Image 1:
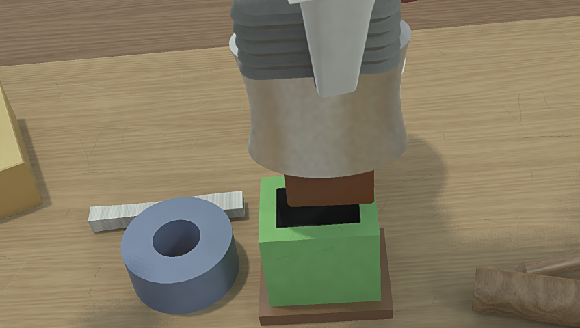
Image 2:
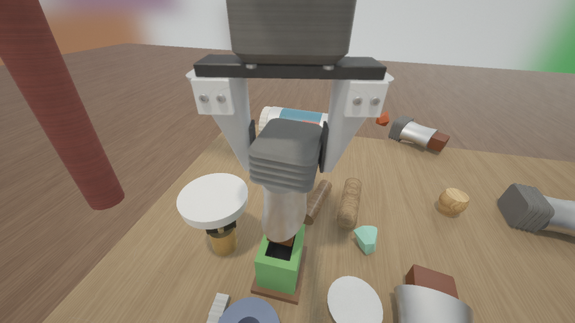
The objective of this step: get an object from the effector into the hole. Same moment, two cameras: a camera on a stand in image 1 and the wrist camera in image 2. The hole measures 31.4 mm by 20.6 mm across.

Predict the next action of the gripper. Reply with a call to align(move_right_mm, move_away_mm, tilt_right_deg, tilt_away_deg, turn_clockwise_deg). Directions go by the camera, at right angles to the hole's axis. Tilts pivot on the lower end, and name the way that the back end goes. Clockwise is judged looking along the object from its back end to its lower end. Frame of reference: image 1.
align(-5.6, 0.4, 0, 1, -2)
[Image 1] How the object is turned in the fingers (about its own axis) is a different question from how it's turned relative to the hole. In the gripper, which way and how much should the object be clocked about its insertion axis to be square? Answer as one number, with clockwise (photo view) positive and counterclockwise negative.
-14°
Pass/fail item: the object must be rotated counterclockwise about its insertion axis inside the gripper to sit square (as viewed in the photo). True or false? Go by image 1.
True
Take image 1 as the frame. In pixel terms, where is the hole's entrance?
(317, 204)
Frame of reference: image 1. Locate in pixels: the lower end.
(330, 185)
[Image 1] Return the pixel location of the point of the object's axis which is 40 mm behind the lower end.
(324, 103)
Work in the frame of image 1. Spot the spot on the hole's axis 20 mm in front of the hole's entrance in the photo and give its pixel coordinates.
(313, 167)
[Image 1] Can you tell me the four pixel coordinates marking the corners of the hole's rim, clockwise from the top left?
(276, 188), (357, 182), (361, 222), (275, 228)
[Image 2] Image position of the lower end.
(283, 228)
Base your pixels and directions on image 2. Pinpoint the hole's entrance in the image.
(281, 241)
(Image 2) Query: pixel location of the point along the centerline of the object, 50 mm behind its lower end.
(286, 183)
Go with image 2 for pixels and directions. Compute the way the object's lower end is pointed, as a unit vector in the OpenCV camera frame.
[-0.05, 0.81, 0.59]
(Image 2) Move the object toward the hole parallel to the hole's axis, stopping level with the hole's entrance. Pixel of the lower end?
(283, 235)
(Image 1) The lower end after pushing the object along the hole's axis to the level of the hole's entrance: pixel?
(332, 204)
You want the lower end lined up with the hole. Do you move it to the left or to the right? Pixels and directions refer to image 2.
Left
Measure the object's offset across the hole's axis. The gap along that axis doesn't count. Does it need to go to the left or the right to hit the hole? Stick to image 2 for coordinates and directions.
left
